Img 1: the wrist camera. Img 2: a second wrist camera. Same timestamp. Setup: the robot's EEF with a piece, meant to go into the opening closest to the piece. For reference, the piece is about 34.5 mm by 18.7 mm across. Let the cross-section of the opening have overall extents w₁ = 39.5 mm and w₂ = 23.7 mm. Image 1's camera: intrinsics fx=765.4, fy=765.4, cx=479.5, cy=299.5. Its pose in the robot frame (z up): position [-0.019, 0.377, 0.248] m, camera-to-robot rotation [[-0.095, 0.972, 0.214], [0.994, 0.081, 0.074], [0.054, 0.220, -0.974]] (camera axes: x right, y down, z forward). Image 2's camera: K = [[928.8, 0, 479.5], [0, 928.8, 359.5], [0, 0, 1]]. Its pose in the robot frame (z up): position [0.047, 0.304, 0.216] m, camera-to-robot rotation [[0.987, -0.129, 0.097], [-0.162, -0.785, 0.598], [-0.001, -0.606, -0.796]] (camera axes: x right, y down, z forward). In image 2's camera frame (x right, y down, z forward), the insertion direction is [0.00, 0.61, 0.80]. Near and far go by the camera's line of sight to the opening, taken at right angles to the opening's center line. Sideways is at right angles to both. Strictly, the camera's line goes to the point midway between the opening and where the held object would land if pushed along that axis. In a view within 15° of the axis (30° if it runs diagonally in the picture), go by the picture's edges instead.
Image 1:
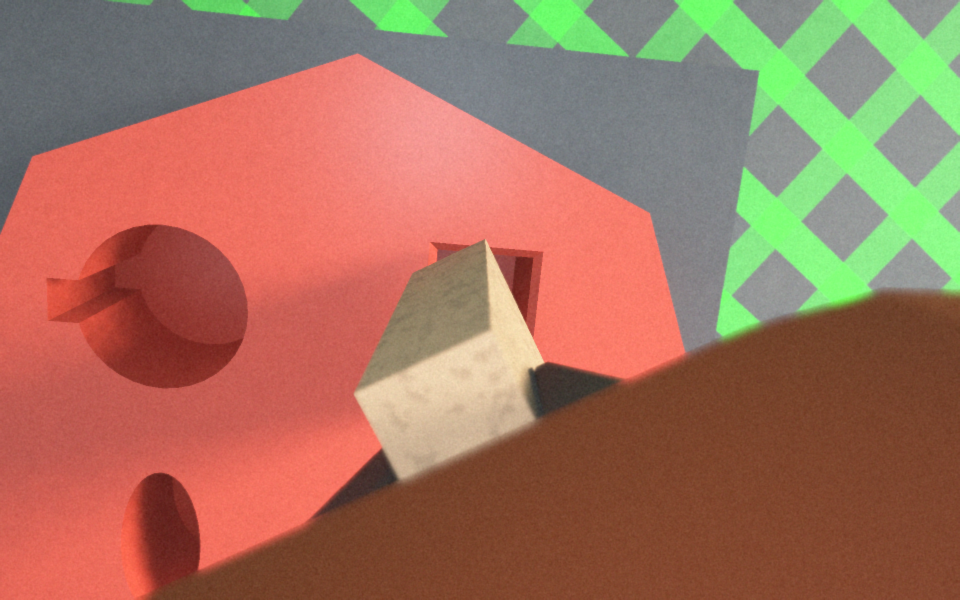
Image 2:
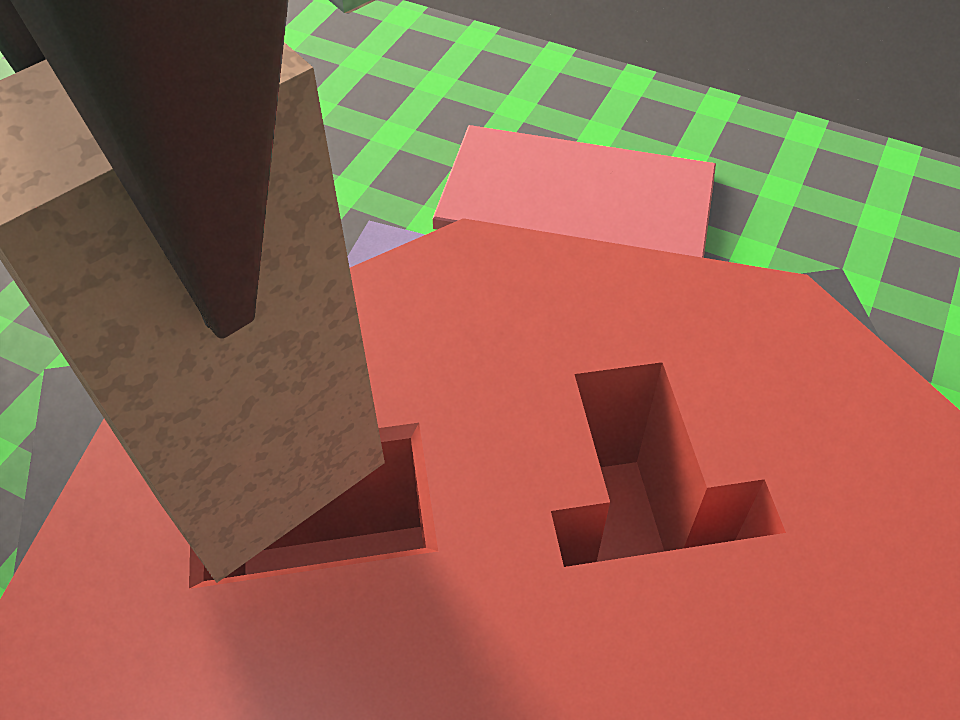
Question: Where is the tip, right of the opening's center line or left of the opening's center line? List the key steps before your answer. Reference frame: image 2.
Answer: Tip at [273, 483], opening at [311, 500]
Gap along the axis ≈ 8.6 mm
Pushed straight in, it lands at [282, 506]
Its miss has a component of 29.1 px left
Scale that way ≈ 5.6 px/mm
Offset = 29.1 / 5.6 = 5.2 mm
Final answer: Left
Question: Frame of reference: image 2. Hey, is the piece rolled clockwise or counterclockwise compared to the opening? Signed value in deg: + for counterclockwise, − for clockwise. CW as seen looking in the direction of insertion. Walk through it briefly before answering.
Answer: Across its tip, its midline runs from [187, 542] to [353, 428]
Matched to the opening, that would run from [174, 497] to [371, 468]
So it's rolled about 31° counterclockwise
Final answer: +31
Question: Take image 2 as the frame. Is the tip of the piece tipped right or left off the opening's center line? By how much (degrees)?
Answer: 1 degree right
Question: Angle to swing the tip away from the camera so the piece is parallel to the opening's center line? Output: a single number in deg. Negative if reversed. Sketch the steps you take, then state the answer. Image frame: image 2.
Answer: If it were straight, the piece would be seen about 32° from end-on
It's seen about 29° from end-on
Its tail end leans 32 - 29 = 3° toward the camera, so its tip points away from the camera
Final answer: -3
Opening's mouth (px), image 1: [478, 333]
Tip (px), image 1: [480, 321]
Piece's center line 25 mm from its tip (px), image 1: [481, 350]
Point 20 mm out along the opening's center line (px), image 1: [483, 356]
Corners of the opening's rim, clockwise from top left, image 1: [437, 250], [534, 259], [517, 411], [424, 404]
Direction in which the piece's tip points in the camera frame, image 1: [0.00, -0.21, 0.98]
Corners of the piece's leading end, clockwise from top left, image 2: [160, 503], [324, 394], [384, 463], [216, 583]
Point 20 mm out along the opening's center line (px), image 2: [293, 442]
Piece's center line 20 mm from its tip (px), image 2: [250, 425]
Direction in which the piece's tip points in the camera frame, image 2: [0.00, 0.56, 0.83]
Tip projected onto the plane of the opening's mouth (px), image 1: [478, 312]
